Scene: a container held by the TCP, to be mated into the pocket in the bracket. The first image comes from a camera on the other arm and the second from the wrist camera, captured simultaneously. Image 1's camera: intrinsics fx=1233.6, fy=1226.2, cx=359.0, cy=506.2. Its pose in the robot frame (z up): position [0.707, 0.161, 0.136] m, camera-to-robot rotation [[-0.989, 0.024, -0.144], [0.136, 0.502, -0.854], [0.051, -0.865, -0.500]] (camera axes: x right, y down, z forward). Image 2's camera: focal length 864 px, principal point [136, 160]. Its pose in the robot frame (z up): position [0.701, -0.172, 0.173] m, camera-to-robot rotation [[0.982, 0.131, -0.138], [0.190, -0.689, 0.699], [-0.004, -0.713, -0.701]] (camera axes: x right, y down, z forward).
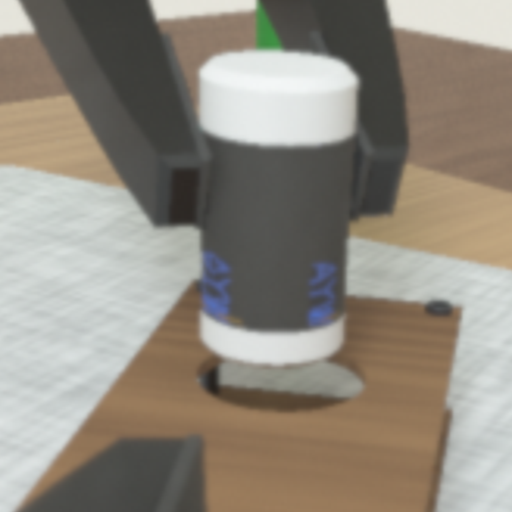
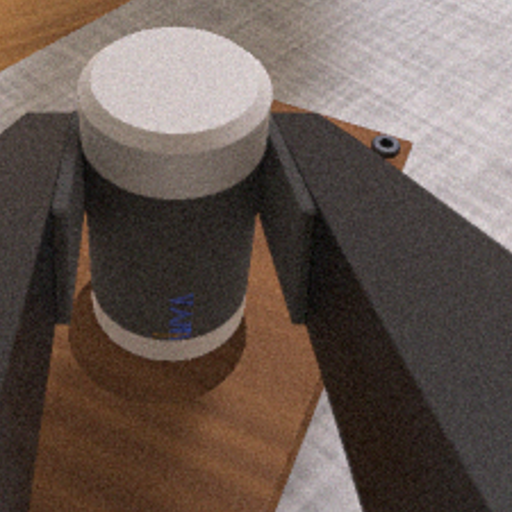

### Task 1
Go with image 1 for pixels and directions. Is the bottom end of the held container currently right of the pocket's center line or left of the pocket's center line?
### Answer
left
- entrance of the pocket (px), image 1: [281, 375]
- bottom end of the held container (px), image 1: [272, 344]
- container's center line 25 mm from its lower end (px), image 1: [275, 225]
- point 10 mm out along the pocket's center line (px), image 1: [282, 330]
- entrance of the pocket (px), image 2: [157, 324]
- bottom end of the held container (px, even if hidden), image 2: [168, 301]
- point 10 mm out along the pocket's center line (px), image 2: [157, 294]
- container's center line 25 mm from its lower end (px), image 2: [170, 214]
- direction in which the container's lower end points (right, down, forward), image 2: [0.01, 0.71, 0.70]
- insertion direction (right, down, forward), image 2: [0.00, 0.71, 0.70]
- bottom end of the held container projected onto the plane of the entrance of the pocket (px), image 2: [167, 323]
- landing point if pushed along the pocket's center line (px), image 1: [271, 376]
